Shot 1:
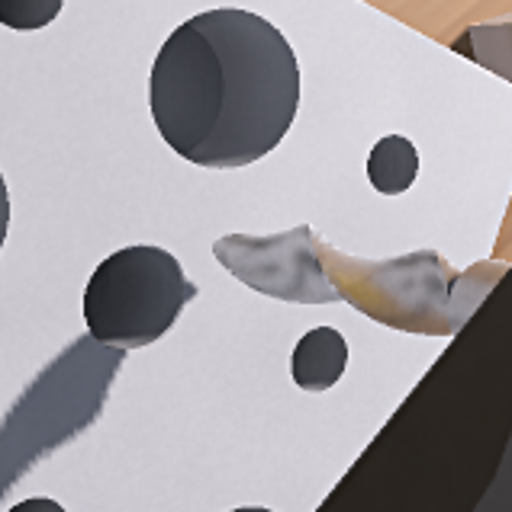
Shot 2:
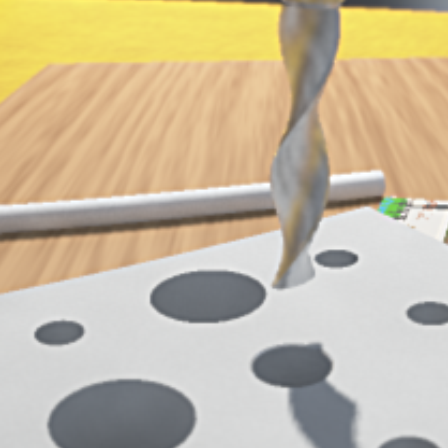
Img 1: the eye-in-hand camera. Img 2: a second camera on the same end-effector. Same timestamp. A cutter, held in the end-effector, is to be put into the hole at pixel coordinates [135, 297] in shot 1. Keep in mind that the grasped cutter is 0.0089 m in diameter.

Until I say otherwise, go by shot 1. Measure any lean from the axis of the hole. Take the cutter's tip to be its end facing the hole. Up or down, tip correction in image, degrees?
Down 3.7°

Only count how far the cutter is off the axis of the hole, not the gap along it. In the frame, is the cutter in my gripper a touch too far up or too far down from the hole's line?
up

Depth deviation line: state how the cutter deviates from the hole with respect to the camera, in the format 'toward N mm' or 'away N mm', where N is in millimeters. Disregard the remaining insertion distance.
away 7.2 mm

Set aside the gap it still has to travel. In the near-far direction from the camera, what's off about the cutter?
It's too far from the camera.

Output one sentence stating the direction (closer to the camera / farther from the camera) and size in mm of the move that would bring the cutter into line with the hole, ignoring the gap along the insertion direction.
Move it 7.2 mm closer to the camera.

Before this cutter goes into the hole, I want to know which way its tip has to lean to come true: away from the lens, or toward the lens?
Away from the lens
